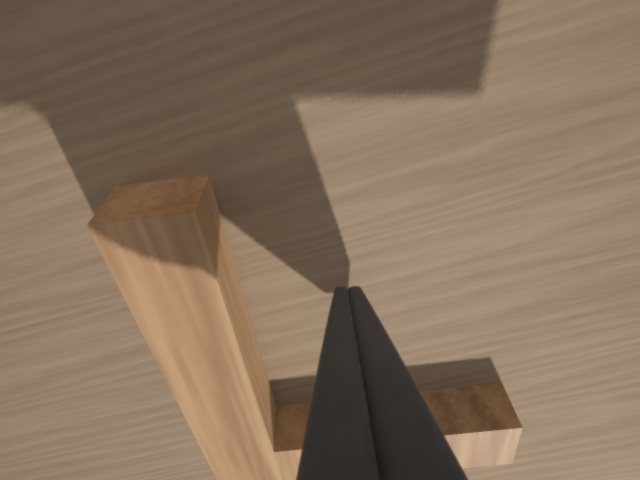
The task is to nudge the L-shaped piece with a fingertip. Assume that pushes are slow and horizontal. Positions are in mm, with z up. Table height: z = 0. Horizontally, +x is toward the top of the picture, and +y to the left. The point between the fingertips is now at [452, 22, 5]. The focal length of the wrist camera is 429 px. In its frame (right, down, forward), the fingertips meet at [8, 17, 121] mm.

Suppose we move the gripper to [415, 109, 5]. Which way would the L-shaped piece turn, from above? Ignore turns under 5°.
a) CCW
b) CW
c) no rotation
a

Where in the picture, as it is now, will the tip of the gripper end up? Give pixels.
[77, 393]

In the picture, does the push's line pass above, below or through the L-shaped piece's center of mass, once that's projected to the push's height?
Above it
